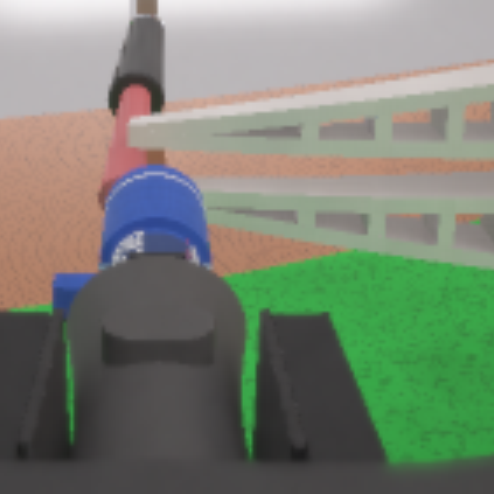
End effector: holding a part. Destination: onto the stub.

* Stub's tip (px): (121,199)
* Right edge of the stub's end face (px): (144,201)
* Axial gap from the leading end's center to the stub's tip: 3.2 mm
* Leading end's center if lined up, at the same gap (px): (120,206)
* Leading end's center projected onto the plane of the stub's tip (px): (154,201)
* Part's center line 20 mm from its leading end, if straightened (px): (152,270)

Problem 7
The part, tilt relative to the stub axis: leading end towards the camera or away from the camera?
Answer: Towards

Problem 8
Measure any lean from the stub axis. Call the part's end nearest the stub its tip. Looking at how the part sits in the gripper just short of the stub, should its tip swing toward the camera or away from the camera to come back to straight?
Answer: Its tip should swing 4.0° away from the camera.

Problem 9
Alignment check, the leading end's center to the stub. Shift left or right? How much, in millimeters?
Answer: 4.6 mm left

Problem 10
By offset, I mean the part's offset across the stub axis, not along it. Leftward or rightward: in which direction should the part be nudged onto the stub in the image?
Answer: Leftward

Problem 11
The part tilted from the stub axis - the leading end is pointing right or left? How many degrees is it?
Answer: 1.2° left
